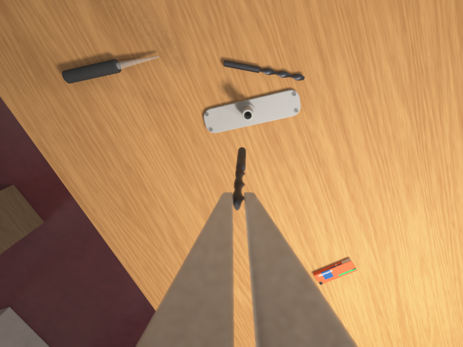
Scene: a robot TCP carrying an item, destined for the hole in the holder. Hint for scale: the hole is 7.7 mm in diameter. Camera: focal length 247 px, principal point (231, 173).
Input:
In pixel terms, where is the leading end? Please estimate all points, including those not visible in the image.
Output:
(242, 150)
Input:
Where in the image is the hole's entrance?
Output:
(247, 115)
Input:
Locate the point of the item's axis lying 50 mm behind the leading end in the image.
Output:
(240, 175)
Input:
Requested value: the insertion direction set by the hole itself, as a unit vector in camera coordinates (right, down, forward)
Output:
[0.07, -0.38, 0.92]
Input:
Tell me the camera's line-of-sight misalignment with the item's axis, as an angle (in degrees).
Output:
18 deg
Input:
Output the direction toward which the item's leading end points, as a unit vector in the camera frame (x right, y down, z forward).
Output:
[0.06, -0.39, 0.92]
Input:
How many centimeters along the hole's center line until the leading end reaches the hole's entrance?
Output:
Can't tell exactly from nearly end-on: roughly 4 to 6.7 cm. A look from the side would help.
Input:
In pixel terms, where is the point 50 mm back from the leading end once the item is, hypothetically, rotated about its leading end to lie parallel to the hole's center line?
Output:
(239, 174)
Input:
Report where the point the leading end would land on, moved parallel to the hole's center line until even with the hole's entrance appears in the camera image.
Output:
(244, 133)
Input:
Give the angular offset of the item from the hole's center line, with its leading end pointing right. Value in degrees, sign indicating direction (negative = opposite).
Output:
-1
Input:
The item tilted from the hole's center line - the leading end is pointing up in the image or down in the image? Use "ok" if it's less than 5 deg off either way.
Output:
ok
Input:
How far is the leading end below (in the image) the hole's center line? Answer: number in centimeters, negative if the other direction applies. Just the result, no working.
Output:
1.8
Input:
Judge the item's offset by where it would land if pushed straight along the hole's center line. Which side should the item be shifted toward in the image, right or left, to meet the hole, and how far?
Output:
Right, 3 mm
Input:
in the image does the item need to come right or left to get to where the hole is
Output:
right
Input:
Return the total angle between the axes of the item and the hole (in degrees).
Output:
1 deg
